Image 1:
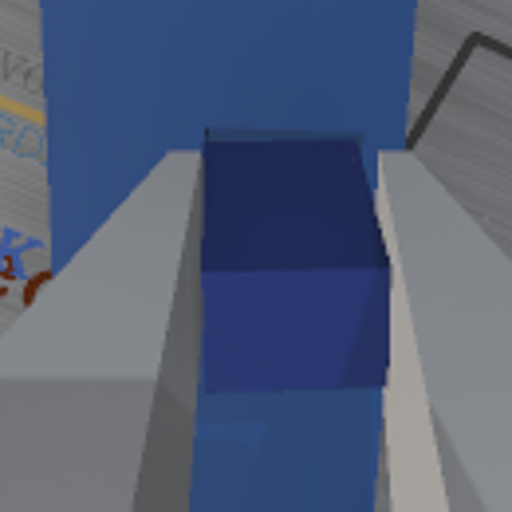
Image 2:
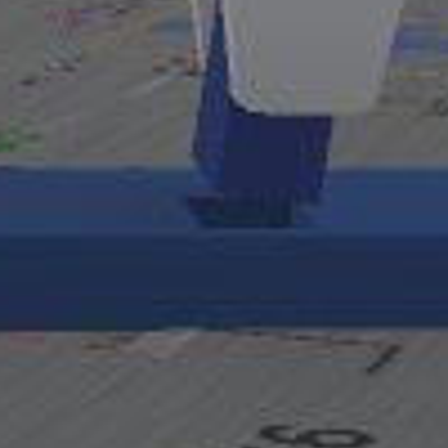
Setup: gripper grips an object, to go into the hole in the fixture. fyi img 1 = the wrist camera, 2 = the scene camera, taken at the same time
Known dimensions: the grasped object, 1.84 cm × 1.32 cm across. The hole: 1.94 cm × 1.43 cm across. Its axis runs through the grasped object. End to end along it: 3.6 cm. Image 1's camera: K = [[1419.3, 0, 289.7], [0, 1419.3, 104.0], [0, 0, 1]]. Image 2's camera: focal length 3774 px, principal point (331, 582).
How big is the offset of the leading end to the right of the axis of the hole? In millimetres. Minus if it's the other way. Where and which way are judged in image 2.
0.7
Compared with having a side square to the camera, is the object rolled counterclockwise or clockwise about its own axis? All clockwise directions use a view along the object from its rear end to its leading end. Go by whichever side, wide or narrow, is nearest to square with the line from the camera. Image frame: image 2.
counterclockwise
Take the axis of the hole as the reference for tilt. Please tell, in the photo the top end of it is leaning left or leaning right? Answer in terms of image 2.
right
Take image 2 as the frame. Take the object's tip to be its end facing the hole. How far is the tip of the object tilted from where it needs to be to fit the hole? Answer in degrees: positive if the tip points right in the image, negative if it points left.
-8°
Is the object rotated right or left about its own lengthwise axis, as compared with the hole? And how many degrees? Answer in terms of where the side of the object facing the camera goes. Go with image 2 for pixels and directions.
right, 2 degrees
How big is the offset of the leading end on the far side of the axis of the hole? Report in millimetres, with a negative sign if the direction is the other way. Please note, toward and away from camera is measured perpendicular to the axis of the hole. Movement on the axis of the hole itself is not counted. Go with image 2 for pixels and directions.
0.4
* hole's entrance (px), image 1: (282, 181)
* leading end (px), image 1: (280, 191)
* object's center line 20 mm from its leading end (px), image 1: (288, 262)
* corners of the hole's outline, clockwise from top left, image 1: (204, 127), (364, 132), (357, 232), (203, 227)
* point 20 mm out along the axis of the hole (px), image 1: (281, 269)
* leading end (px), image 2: (253, 180)
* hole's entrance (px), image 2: (247, 211)
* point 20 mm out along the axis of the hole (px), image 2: (251, 52)
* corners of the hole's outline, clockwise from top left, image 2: (181, 196), (291, 196), (315, 227), (201, 227)
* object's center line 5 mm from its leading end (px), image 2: (260, 142)
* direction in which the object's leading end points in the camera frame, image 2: [-0.17, 0.93, 0.31]
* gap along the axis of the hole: 3.8 mm
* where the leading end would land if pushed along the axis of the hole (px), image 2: (253, 211)
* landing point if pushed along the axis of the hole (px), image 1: (280, 175)
